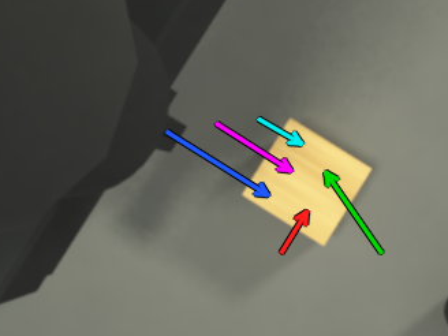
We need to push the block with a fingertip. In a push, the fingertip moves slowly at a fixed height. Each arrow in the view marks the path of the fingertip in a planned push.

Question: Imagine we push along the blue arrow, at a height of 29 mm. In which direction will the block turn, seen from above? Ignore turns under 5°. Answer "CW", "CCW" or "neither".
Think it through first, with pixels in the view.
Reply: The push goes from [167, 132] to [267, 194].
In the view, it goes mostly right.
The center of mass is at [308, 182].
The push's line passes below the center of mass.
Pushing right, below the center of mass, turns it counterclockwise.
Answer: CCW
